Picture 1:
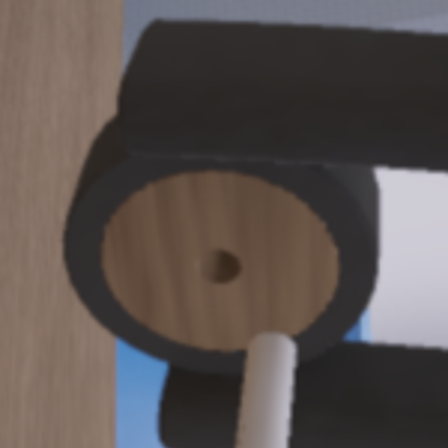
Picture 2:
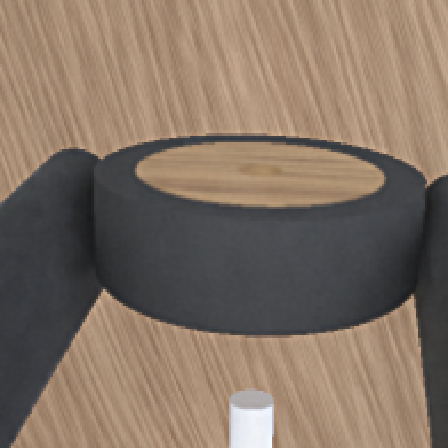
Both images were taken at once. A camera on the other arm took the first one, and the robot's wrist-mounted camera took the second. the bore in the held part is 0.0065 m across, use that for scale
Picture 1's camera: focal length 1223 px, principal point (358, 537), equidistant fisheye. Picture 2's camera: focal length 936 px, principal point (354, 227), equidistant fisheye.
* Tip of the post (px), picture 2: (251, 399)
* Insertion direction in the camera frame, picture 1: [-0.03, 0.80, -0.60]
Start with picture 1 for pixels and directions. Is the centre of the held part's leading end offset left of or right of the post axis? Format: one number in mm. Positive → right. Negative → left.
-8.8
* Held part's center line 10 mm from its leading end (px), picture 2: (259, 203)
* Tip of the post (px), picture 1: (271, 349)
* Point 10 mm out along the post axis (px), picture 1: (277, 298)
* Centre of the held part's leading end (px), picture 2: (256, 271)
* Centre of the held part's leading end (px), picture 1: (218, 266)
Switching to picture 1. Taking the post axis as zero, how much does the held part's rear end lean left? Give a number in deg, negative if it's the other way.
0.0
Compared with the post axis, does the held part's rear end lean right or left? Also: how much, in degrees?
0.0°
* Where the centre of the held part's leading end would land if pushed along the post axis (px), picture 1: (205, 343)
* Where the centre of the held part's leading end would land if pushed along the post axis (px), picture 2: (253, 371)
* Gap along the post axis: 15.8 mm
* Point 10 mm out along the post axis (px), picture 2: (253, 334)
